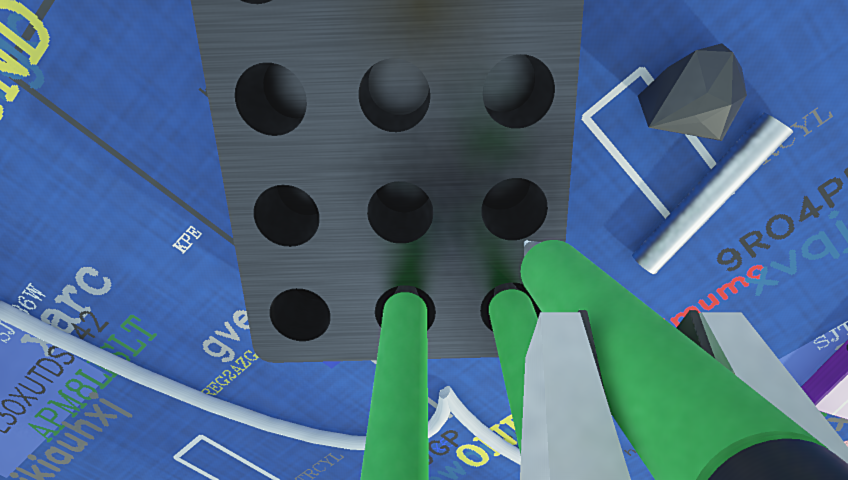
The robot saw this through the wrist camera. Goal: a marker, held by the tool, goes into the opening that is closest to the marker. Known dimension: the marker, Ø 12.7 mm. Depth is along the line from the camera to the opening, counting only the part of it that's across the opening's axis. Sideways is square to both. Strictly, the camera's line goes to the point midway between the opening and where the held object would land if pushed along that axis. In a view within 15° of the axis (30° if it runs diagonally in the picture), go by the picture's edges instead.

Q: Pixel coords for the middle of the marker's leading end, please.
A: [526, 243]

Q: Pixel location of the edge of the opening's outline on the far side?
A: [527, 237]

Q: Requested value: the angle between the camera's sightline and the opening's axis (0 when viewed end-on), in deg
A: 21°

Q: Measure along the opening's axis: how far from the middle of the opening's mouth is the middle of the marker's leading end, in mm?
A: 13.6 mm

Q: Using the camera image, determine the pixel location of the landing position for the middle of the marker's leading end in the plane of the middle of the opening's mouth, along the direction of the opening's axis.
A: [517, 223]

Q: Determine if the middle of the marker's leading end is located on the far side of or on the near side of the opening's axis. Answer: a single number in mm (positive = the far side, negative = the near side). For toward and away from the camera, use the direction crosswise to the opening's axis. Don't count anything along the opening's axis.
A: 4.1

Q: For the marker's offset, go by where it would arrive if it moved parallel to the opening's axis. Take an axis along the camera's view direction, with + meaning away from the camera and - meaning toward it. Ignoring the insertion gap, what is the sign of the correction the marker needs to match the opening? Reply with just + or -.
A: -

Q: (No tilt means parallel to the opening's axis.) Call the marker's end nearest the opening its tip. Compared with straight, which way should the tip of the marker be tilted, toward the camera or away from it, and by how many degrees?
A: Toward the camera, 9°

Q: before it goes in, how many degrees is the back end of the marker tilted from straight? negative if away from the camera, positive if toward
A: +9°

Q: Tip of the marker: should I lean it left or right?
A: Right.
